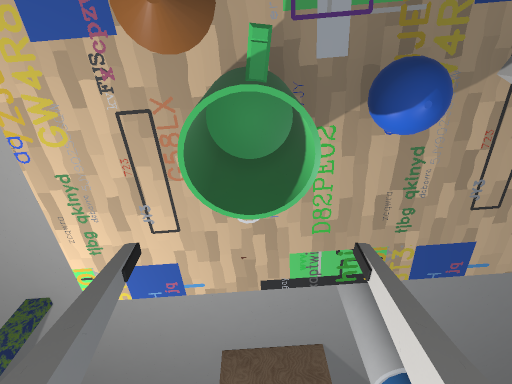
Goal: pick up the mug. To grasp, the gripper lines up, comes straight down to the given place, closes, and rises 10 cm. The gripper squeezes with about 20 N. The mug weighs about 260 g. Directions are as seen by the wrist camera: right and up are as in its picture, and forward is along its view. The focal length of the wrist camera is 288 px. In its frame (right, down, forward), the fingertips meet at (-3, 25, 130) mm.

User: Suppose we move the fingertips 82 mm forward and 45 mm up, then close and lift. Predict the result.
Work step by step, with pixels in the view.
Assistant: Open fingertips: (186, 164) and (316, 165)
Their height above the table: 61 mm
Way in: clear.
The fingers overlap it by 40 mm from their tips.
Width at the pads: 74 mm
Once gripped, the pads press on it about 10° from head-on.
Weight: about 260 g
Center of mass: (250, 123), 26 mm horizontally from the middle of where it's gripped
The pads can hold that.
Answer: It's held firmly, and lifts cleanly.
